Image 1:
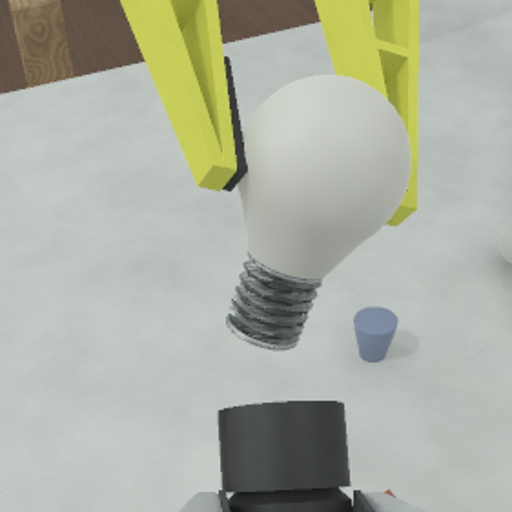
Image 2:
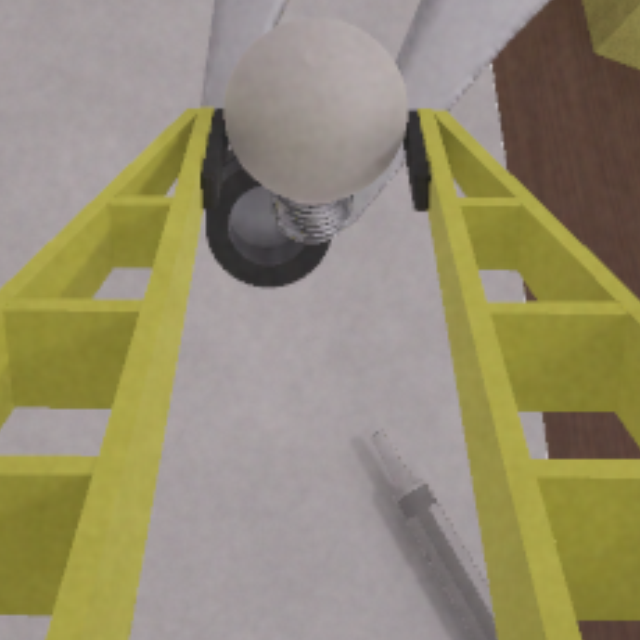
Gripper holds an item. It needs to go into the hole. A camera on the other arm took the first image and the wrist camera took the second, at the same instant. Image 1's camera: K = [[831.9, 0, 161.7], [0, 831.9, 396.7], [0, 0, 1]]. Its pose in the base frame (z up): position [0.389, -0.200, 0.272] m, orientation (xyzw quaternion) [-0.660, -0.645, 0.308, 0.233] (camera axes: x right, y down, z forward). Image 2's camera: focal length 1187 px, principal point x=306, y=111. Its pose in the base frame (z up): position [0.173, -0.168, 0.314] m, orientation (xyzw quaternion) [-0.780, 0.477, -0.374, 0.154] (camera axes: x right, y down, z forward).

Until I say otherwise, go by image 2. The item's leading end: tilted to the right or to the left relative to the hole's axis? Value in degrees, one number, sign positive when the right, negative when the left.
2

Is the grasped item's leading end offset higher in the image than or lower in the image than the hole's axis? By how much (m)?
higher, 0.0048 m

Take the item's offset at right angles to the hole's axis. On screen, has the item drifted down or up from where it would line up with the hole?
Up

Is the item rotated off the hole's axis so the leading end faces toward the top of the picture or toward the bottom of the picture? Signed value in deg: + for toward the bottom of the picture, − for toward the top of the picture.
41

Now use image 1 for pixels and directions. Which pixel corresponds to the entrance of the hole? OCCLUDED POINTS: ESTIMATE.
x=280, y=408

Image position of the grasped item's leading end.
x=260, y=332

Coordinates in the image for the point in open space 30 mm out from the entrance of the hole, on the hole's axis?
x=268, y=226

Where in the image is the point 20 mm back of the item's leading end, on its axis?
x=306, y=209

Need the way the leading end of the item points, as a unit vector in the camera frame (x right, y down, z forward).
[-0.26, 0.83, 0.48]

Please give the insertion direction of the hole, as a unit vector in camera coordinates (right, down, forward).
[0.05, 0.99, -0.12]

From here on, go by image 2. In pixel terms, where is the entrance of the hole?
x=269, y=225

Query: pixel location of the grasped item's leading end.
x=311, y=209

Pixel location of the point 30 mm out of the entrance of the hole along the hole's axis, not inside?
x=277, y=275

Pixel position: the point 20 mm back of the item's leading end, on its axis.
x=314, y=136

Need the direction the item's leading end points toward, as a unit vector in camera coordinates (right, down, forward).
[-0.02, 0.55, 0.83]

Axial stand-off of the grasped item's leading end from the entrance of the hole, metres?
0.0111 m

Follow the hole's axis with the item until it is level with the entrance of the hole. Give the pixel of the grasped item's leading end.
x=306, y=194

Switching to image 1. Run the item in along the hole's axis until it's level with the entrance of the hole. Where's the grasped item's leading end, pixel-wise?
x=265, y=404
